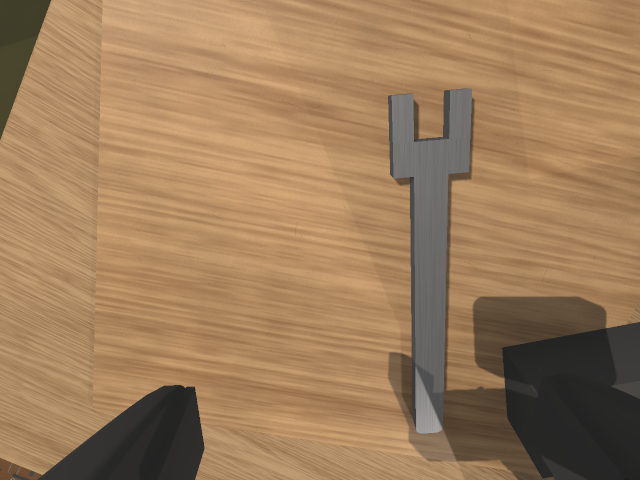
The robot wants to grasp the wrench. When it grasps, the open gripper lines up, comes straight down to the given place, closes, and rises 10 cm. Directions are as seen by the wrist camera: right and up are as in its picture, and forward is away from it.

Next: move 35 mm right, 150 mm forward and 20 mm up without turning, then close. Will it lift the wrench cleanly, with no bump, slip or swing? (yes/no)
yes

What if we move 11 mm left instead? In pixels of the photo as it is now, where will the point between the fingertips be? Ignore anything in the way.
(319, 412)

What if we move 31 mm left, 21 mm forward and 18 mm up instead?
(247, 316)

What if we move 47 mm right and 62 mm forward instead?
(473, 343)

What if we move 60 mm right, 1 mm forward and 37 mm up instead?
(631, 248)
